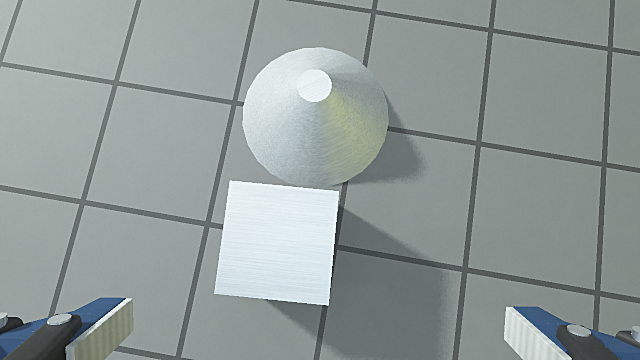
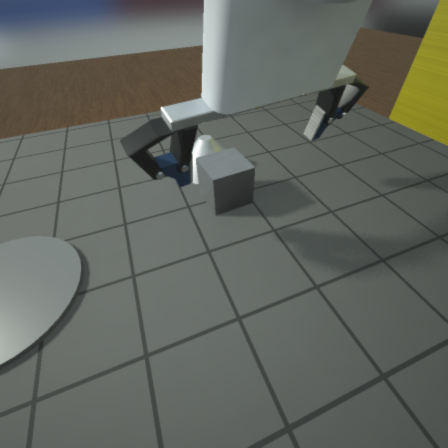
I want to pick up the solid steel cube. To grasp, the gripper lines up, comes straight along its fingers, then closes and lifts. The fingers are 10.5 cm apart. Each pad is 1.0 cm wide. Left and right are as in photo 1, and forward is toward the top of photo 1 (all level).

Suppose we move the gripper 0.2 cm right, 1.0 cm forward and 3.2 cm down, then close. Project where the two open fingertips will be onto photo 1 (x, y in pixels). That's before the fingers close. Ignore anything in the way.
[183, 268] and [463, 274]

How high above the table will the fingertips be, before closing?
1.6 cm

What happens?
It's held firmly, and lifts cleanly.
